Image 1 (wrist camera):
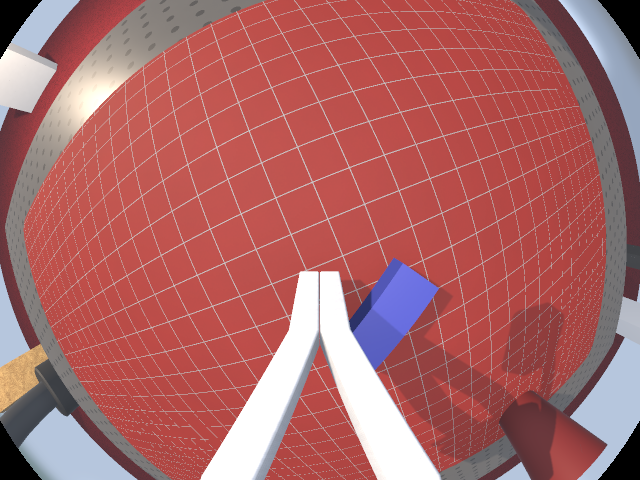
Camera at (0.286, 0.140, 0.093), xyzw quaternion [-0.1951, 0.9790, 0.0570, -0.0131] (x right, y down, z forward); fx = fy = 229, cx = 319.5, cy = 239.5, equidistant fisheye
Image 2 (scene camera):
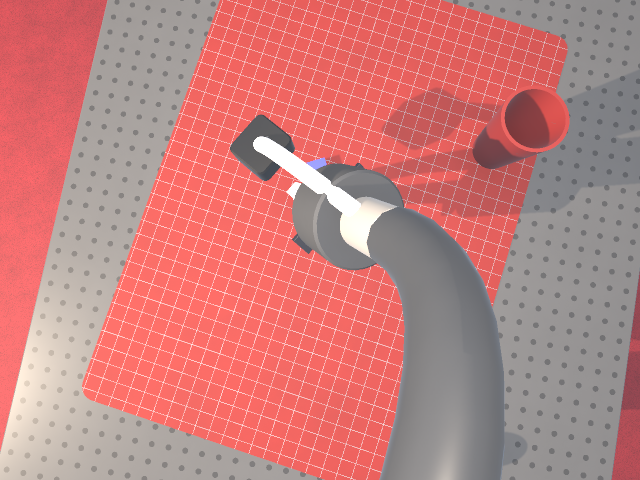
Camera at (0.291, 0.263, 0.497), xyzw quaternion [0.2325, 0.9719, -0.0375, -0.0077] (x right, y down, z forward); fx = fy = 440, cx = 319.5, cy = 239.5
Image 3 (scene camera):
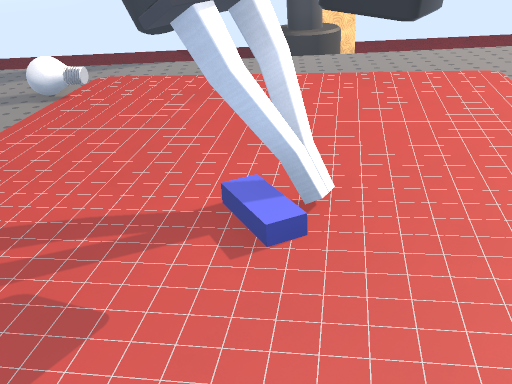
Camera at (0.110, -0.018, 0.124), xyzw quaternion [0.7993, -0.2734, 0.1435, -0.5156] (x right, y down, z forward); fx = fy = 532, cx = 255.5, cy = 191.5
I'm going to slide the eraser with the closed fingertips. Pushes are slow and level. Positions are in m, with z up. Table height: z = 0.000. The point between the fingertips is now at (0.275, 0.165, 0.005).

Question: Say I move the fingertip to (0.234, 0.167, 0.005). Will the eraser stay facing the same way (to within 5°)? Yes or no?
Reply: No
